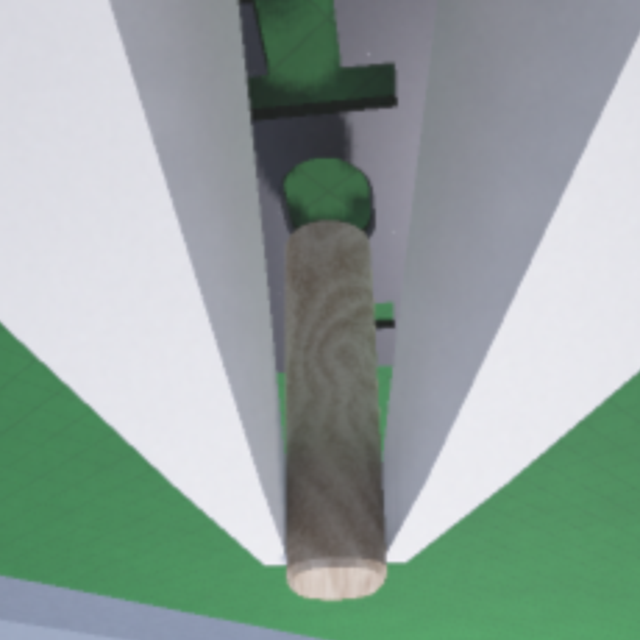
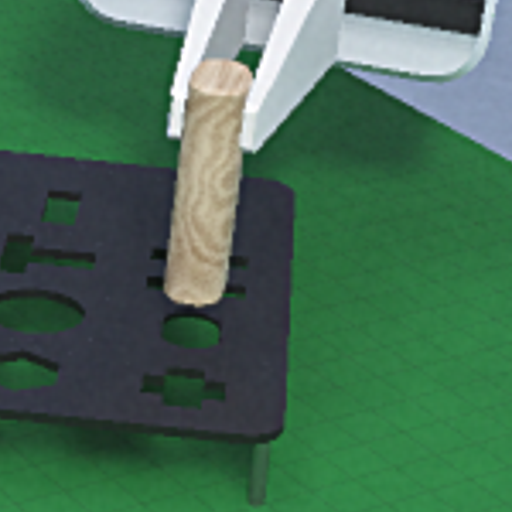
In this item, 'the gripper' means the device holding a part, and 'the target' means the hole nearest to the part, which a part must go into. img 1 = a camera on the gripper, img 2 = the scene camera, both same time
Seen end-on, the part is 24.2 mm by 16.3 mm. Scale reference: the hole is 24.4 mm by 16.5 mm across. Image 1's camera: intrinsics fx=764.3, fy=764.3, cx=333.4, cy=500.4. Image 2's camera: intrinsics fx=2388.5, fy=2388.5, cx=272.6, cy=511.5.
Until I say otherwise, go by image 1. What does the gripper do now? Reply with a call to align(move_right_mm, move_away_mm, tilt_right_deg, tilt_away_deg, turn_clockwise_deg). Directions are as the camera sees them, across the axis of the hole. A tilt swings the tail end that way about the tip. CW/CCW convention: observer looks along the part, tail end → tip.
align(0.1, 0.0, -2, -1, -7)
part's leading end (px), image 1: (327, 258)
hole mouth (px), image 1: (328, 209)
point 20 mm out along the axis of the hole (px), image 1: (327, 292)
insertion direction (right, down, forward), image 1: [0.00, -0.93, 0.37]
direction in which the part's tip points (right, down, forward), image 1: [-0.03, -0.94, 0.34]
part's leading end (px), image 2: (194, 288)
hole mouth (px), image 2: (191, 327)
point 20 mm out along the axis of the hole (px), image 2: (197, 263)
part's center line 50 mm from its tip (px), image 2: (215, 125)
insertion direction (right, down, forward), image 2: [-0.10, 0.86, 0.50]
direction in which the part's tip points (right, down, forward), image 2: [-0.13, 0.84, 0.53]
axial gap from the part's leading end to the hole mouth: 12.1 mm
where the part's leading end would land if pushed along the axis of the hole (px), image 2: (190, 327)
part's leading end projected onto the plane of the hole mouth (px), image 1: (328, 209)
